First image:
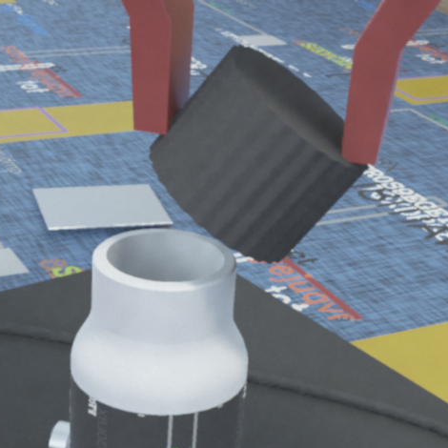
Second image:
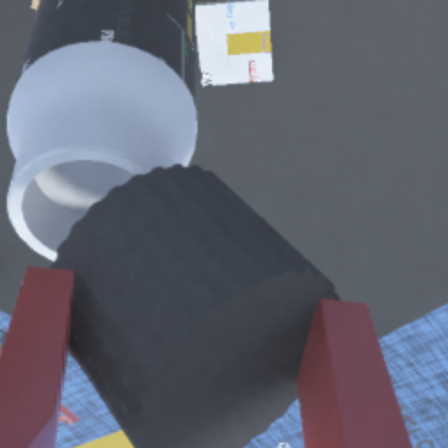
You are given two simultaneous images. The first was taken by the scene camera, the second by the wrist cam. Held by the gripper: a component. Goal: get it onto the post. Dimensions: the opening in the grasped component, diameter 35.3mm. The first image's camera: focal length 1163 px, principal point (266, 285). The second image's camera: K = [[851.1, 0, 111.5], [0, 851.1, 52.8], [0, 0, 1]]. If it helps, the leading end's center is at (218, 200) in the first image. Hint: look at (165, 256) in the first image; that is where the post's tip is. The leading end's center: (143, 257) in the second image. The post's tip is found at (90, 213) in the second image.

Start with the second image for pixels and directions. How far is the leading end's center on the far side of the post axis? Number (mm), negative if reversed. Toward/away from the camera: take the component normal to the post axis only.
-4.2
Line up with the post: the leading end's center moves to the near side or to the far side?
far side
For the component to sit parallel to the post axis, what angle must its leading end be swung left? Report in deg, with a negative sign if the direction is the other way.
-34
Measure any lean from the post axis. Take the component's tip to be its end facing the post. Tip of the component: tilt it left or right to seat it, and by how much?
Right by 34°
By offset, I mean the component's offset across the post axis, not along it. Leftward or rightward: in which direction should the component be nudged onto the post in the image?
Leftward
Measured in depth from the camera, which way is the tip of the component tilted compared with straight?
Away from the camera
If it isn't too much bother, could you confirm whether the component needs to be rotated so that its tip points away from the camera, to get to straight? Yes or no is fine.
No
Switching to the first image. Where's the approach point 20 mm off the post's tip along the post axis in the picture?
(169, 177)
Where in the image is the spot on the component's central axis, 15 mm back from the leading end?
(259, 154)
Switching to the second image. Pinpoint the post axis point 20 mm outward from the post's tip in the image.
(79, 290)
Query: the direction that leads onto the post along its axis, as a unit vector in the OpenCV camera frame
[0.07, -0.55, 0.83]
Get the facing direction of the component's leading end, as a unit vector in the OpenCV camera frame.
[-0.50, -0.44, 0.74]
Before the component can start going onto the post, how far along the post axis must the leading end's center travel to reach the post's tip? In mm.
14.3 mm
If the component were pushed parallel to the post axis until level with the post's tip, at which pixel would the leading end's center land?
(146, 203)
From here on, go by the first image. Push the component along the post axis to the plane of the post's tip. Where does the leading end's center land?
(214, 256)
